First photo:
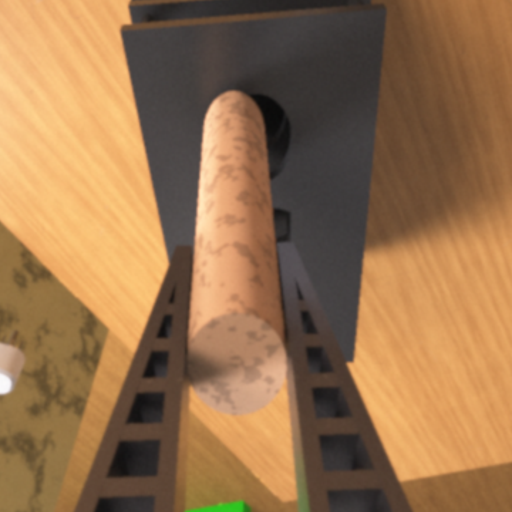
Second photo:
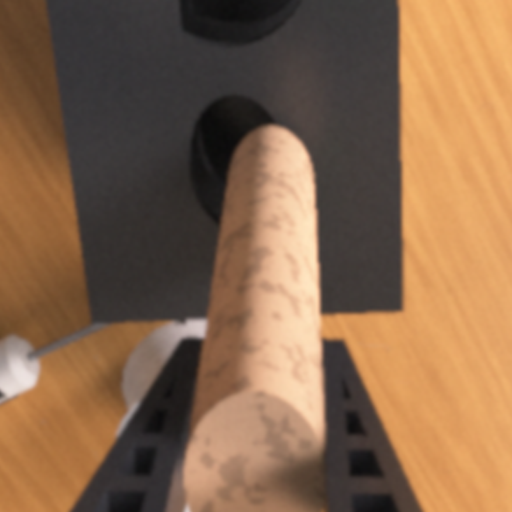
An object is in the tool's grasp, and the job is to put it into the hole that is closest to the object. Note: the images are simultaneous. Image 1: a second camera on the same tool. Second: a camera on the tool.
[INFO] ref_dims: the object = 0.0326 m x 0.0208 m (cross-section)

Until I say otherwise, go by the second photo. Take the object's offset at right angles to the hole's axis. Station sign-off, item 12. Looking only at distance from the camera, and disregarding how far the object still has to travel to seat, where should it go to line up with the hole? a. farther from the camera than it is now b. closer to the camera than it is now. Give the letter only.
b
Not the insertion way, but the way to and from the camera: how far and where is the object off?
3.2 mm too far from the camera
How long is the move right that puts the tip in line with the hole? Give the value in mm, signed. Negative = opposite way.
-8.8
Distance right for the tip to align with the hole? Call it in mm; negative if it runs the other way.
-8.8
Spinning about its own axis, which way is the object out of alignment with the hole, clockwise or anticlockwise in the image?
It's out clockwise.
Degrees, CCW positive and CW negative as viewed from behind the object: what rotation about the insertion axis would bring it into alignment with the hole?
3°
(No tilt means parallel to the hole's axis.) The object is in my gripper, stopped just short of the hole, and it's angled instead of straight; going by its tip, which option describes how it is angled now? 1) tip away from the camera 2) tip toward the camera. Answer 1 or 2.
2
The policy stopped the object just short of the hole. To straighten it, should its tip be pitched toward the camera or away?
Its tip should be pitched away from the camera.
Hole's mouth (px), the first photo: (257, 141)
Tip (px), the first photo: (234, 135)
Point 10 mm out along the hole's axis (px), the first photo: (259, 156)
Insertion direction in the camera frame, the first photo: [-0.03, -0.66, 0.75]
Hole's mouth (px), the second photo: (238, 165)
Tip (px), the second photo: (271, 188)
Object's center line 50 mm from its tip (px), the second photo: (265, 297)
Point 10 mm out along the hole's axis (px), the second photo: (234, 180)
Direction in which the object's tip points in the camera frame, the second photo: [-0.01, -0.38, 0.93]
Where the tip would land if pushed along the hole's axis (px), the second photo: (271, 182)
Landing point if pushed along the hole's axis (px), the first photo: (234, 130)
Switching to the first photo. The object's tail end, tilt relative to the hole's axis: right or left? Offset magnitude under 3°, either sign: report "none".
none
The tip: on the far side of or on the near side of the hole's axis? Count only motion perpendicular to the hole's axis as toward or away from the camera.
Near side
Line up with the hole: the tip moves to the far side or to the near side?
Far side
